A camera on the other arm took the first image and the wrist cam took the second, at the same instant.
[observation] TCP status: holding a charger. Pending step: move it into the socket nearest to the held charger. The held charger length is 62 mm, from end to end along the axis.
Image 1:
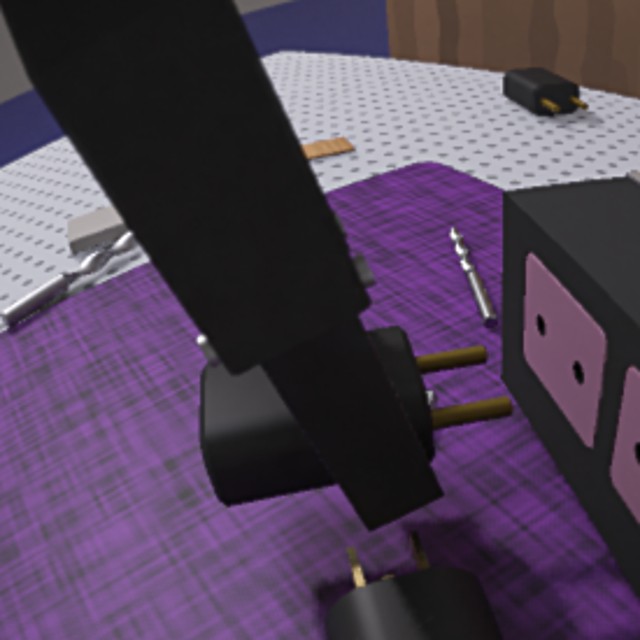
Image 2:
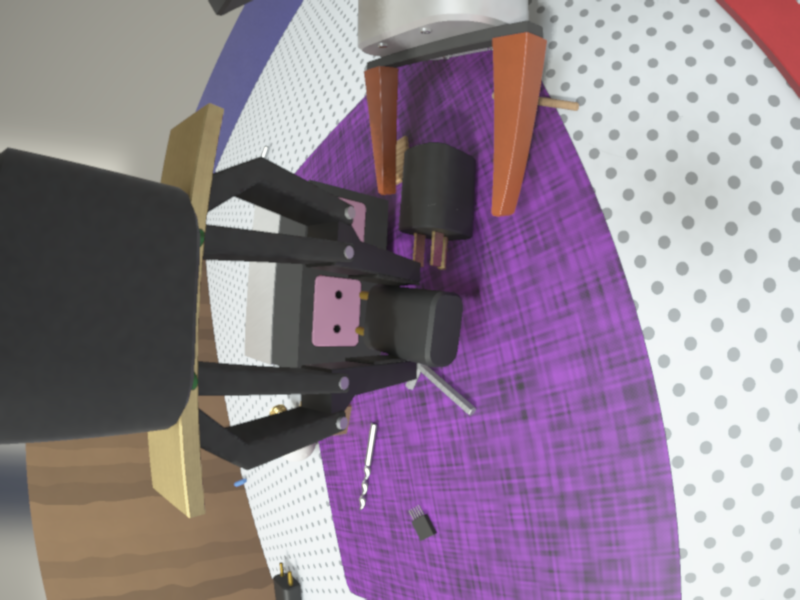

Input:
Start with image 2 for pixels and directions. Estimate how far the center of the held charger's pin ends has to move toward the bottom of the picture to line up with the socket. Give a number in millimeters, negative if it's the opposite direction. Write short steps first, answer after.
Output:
Tip at [359, 312], socket at [337, 311]
Gap along the axis ≈ 14.5 mm
Pushed straight in, it lands at [344, 311]
Its miss has a component of 0.5 px toward the top of the picture
Scale that way ≈ 1.79 px/mm
Offset = 0.5 / 1.79 = 0.3 mm
Answer: 0.3
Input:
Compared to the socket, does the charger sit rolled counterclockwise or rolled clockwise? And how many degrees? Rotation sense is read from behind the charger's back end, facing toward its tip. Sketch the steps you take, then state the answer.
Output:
Across its tip, its midline runs from [357, 333] to [361, 290]
Matched to the socket, that would run from [357, 333] to [361, 290]
So it's rolled about 0°
Answer: 0°
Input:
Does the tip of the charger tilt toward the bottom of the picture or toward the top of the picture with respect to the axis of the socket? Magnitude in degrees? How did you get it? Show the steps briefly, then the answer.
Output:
Tip at [359, 312]
50 mm back along its center line: [426, 326]
If it were straight, that would be at [426, 315]
The difference has a component of 10.7 px toward the bottom of the picture
At about 2.26 px/mm, that's 10.7 / 2.26 = 4.7 mm
Its back end leans asin(4.7 / 50) = 5° that way, so its tip points toward the top of the picture
Answer: Up, 5°
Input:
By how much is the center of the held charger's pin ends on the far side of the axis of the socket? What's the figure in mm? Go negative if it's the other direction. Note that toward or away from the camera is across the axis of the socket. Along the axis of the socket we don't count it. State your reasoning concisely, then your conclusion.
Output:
Image 2: tip at [359, 312], socket at [337, 311]
Image 1: tip at [497, 378], socket at [559, 348]
Let g be the gap along the axis, d the offset away from image 2's camera, and s the offset downward in image 2
s ≈ -0.3 mm
In image 2 it looks 11.7 mm out along the axis: 0.55 g + 0.84 d = 11.7
In image 1 it looks 14.4 mm out along the axis: 0.92 g + 0.24 d + 0.3 s = 14.4
Solving: g = 14.6 mm, d = 4.4 mm
Answer: 4.4
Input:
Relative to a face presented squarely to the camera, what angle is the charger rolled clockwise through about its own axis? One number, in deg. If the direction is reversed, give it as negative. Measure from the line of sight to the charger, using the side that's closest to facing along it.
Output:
-7
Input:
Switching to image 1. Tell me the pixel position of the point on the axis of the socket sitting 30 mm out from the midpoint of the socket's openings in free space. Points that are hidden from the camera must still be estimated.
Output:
[428, 377]
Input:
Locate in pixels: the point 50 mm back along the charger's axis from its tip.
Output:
[267, 422]
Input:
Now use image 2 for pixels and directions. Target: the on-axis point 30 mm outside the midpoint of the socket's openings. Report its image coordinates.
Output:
[370, 313]
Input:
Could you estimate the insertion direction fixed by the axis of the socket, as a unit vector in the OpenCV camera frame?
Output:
[-0.67, 0.00, 0.74]
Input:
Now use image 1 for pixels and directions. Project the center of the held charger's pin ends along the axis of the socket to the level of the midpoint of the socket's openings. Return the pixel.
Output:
[558, 365]
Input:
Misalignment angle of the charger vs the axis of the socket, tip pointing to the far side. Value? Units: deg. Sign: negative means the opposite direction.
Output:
-4
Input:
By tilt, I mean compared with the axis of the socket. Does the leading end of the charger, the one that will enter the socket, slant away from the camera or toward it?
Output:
toward
